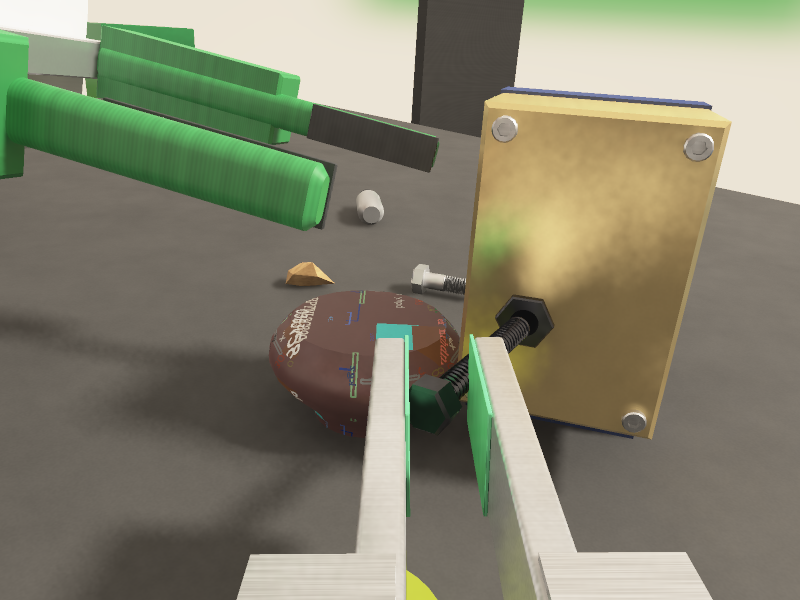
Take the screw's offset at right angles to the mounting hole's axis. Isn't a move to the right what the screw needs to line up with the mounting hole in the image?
Yes

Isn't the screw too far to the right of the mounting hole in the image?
No

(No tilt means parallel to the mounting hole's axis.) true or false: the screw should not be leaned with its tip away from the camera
false

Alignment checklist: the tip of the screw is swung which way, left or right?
right

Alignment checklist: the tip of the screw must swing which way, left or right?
left
